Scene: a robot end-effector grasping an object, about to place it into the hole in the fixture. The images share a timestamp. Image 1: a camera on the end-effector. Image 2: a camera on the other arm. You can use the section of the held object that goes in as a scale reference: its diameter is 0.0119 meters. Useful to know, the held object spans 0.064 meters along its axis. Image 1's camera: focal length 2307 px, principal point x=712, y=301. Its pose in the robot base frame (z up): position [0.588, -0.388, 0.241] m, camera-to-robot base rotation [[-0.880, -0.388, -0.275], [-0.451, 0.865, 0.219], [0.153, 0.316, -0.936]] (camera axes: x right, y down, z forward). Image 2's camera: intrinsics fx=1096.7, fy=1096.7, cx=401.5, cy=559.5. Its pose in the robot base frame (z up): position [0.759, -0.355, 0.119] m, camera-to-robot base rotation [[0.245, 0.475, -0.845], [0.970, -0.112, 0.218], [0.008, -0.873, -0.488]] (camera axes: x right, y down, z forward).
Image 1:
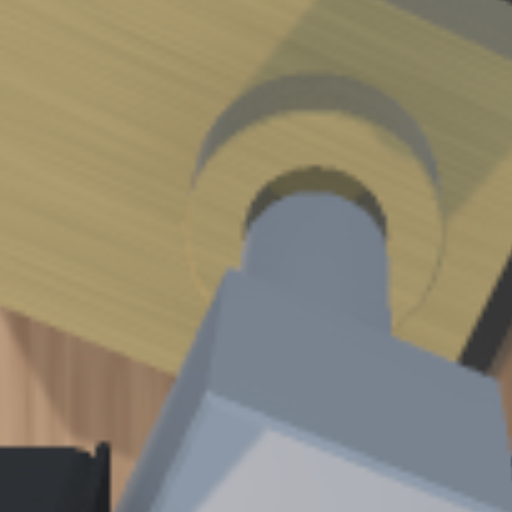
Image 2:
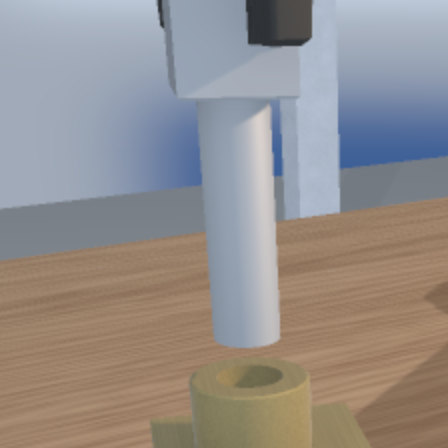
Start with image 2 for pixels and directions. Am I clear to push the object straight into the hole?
Yes. It's lined up and straight, so slide it straight in.
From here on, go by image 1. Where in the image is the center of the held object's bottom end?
x=314, y=261
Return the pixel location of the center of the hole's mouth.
x=315, y=235
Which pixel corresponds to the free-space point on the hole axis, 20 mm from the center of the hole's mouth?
x=313, y=310
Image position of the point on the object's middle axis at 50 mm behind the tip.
x=302, y=502
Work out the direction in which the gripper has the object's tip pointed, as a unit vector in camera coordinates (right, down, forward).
[-0.15, -0.32, 0.94]
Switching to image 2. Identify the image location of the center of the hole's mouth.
x=249, y=376
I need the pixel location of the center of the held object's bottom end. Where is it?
x=247, y=337
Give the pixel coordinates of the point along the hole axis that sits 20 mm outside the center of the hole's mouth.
x=242, y=266
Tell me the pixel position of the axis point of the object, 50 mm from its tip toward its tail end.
x=229, y=29
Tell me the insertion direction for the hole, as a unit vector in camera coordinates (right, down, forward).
[-0.01, 0.87, 0.49]
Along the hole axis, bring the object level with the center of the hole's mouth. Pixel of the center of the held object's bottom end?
x=249, y=376
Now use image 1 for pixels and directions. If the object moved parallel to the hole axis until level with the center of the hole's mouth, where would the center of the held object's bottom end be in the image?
x=315, y=235
